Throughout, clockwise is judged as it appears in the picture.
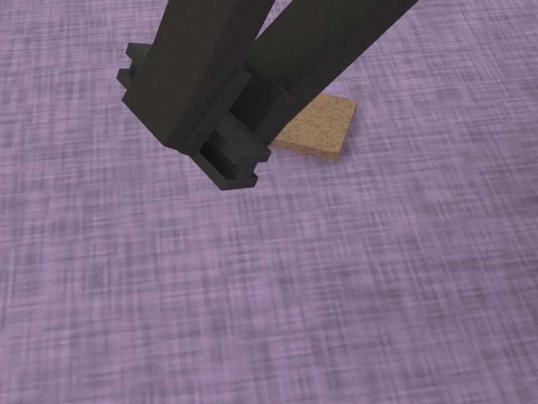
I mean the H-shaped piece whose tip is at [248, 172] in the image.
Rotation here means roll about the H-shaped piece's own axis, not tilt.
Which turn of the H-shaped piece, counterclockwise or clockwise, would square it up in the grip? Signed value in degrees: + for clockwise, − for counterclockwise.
17
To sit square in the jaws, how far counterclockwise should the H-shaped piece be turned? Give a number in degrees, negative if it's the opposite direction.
-17
